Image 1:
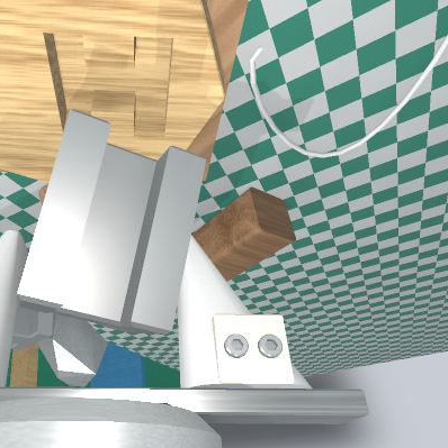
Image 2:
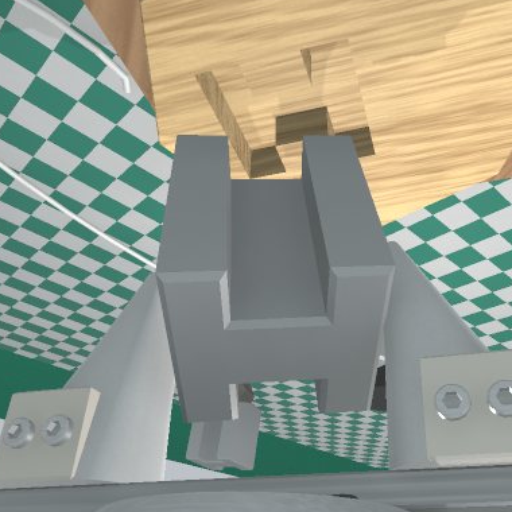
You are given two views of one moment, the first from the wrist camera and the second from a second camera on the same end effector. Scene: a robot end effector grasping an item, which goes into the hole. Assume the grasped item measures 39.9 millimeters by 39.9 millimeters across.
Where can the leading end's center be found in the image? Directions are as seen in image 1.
(124, 160)
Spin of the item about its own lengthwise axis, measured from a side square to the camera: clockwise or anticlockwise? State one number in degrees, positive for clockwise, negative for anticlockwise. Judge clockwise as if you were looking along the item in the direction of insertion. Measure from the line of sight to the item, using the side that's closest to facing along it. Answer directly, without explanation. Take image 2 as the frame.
3
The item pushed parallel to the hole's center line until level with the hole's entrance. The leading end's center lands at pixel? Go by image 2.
(269, 119)
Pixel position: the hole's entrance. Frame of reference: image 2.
(292, 118)
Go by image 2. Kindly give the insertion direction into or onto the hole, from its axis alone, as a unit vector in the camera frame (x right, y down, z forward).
[-0.04, -0.87, 0.49]
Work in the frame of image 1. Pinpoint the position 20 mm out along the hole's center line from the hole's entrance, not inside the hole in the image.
(106, 131)
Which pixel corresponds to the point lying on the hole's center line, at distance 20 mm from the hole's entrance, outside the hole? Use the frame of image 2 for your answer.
(292, 171)
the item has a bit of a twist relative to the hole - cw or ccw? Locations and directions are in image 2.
cw
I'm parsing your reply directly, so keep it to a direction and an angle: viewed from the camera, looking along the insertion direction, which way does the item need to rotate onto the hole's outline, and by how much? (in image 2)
counterclockwise 19°
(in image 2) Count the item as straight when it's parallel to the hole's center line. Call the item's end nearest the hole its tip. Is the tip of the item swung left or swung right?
It's swung left.
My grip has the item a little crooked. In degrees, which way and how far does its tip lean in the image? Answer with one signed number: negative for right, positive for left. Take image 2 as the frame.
4°
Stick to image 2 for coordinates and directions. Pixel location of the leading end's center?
(266, 206)
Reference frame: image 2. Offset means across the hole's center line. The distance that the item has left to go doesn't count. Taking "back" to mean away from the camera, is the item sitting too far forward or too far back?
too far back
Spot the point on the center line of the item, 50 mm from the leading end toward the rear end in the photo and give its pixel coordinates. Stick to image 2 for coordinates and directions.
(278, 347)
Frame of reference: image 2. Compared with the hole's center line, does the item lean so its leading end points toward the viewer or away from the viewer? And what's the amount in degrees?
away, 19°
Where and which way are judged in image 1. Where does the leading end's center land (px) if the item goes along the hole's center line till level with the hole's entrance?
(129, 95)
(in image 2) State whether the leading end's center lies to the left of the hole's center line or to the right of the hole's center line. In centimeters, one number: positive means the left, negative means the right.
0.66
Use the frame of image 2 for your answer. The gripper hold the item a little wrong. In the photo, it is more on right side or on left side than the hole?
Left side
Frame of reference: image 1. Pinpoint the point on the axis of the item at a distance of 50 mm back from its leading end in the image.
(86, 312)
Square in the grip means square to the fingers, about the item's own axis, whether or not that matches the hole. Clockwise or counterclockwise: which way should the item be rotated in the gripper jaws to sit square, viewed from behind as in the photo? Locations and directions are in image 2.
Counterclockwise
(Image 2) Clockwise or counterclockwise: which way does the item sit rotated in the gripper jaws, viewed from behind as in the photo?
Clockwise
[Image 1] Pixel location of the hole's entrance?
(111, 91)
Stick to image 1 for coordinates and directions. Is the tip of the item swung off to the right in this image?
Yes.
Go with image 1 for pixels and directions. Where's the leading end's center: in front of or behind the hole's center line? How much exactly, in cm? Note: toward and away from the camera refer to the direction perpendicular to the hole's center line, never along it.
behind, 0.03 cm
